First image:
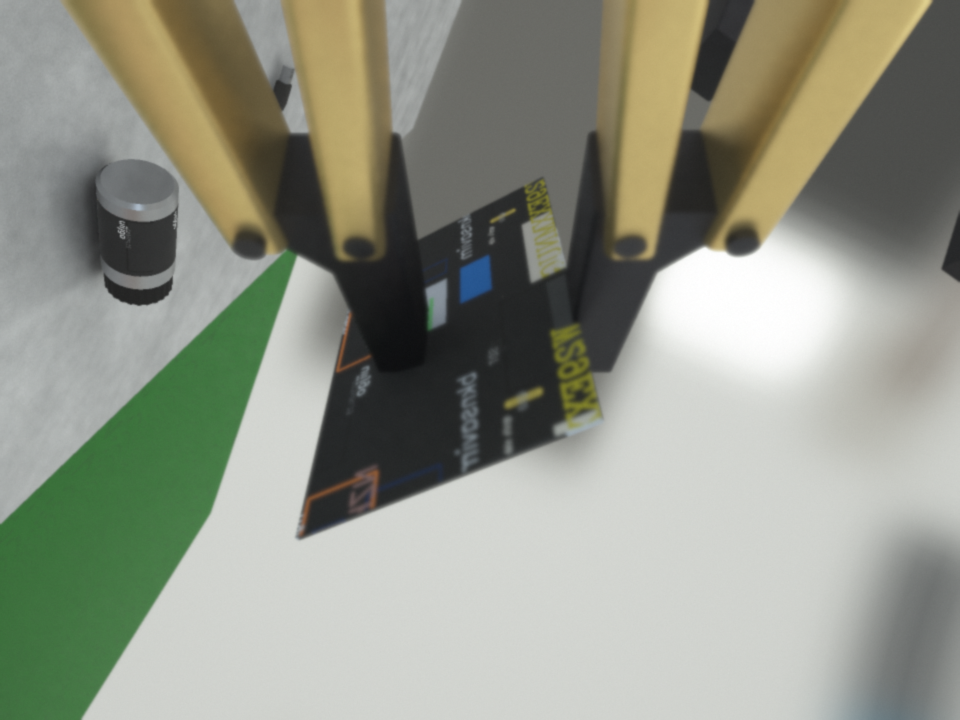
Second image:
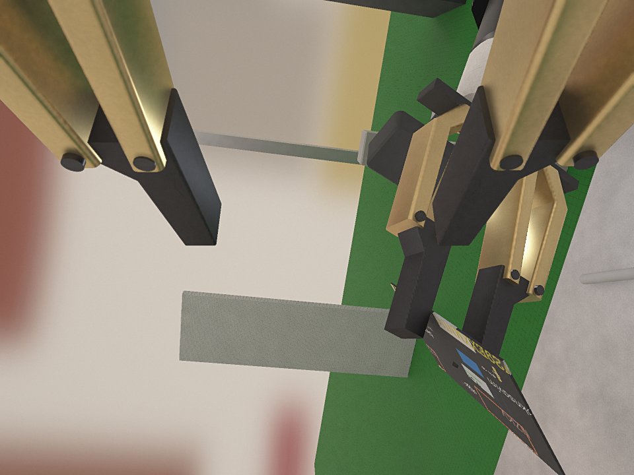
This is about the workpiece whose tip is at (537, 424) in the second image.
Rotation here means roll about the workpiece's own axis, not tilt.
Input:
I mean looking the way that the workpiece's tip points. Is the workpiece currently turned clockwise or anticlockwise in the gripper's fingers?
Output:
anticlockwise
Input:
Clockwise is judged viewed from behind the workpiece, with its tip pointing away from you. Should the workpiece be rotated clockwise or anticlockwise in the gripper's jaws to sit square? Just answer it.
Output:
clockwise
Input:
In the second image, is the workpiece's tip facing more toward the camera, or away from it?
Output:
toward
